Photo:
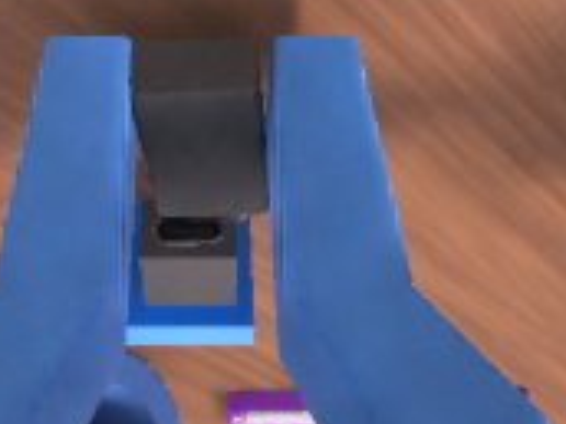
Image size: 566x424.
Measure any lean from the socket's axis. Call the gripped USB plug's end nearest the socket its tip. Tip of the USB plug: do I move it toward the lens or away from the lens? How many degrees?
Toward the lens, 3°
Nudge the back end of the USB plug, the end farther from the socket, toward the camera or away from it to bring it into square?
Away from it
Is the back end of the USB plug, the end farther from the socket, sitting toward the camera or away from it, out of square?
Toward the camera
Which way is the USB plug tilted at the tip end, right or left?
Right
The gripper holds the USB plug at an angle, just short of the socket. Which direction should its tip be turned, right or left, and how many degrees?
Left, 4 degrees
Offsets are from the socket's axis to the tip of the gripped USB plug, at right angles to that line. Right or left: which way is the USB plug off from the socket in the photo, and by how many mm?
Right, 4.0 mm
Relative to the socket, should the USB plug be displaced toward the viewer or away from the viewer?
Toward the viewer
